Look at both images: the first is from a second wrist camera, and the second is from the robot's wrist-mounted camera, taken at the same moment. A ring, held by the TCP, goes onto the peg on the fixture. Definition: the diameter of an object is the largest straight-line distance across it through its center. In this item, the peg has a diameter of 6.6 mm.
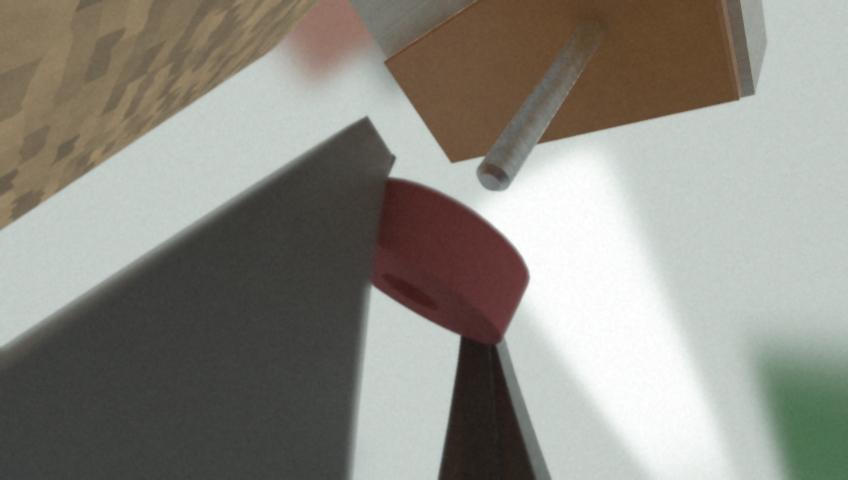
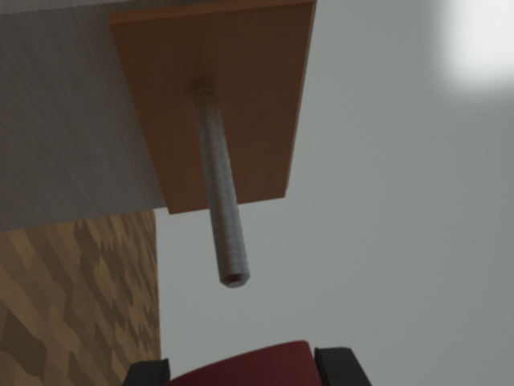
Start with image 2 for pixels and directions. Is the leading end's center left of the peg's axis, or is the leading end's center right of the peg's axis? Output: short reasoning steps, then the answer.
Leading end at (237, 363), peg at (236, 284)
Gap along the axis ≈ 15.7 mm
Pushed straight on, it lands at (225, 284)
Its miss has a component of 10.5 px left
Scale that way ≈ 4.79 px/mm
Offset = 10.5 / 4.79 = 2.2 mm
=> Left
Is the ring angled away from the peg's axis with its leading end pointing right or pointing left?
Left
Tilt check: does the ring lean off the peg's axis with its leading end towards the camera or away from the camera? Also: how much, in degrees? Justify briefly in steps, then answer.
If it were straight, the ring would be seen about 81° from end-on
It's seen about 85° from end-on
Its rear end leans 85 - 81 = 4° away from the camera, so its leading end points towards the camera
=> 4° towards
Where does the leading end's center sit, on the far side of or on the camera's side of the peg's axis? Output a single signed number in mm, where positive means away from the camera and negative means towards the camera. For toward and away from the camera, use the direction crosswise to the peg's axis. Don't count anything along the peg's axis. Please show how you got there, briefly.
Image 2: leading end at (237, 363), peg at (236, 284)
Image 1: leading end at (441, 239), peg at (489, 182)
Let g be the gap along the axis, d the offset away from image 2's camera, and s the offset to the right in image 2
s ≈ -2.2 mm
In image 2 it looks 14.6 mm out along the axis: 0.95 g + 0.31 d = 14.6
In image 1 it looks -1.1 mm across the axis (right is positive): -0.56 d + 0.83 s = -1.1
Solving: g = 15.8 mm, d = -1.3 mm
=> -1.3
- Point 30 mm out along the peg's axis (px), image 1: (393, 325)
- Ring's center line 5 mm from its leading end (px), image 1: (425, 267)
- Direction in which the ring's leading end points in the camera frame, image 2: [-0.28, -0.87, 0.41]
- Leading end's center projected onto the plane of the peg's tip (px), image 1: (488, 172)
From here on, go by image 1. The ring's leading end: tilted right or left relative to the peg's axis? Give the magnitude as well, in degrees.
3° left
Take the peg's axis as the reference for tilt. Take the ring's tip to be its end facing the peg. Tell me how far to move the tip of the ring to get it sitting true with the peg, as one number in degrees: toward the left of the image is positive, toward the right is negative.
-3°
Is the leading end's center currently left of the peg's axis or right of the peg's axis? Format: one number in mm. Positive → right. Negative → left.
-1.2
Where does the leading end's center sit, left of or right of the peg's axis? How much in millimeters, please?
1.2 mm left
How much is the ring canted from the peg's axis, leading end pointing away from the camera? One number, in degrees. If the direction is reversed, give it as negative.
-7
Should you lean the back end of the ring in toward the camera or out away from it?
toward
